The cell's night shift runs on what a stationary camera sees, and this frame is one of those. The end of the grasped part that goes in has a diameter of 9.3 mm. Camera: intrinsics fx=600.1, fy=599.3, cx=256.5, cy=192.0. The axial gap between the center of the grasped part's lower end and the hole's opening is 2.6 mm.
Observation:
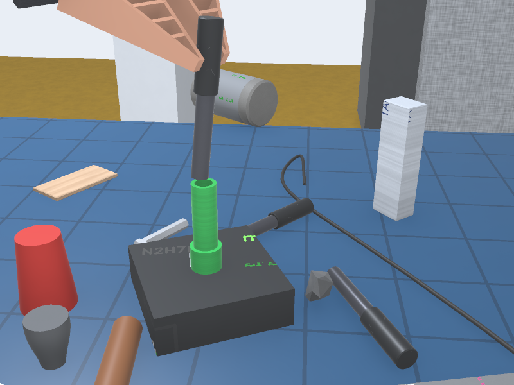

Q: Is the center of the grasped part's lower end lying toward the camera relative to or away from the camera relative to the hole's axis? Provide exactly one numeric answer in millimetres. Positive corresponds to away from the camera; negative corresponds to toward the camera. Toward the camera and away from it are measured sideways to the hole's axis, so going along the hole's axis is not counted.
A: 2

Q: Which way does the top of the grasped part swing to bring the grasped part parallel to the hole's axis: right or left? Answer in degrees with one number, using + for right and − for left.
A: -5.8

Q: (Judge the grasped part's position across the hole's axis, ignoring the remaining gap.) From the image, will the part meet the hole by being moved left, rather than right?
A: No

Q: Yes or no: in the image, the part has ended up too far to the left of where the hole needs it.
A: Yes

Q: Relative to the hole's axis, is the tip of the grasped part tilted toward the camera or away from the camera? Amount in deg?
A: Toward, 2.4°

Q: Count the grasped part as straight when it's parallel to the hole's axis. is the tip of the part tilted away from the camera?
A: no
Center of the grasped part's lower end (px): [199, 176]
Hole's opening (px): [203, 182]
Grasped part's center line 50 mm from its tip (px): [206, 81]
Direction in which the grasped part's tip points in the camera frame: [-0.10, 0.92, 0.38]
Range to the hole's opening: 31.3 cm
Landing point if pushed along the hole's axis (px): [199, 181]
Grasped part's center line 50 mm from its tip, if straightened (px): [196, 82]
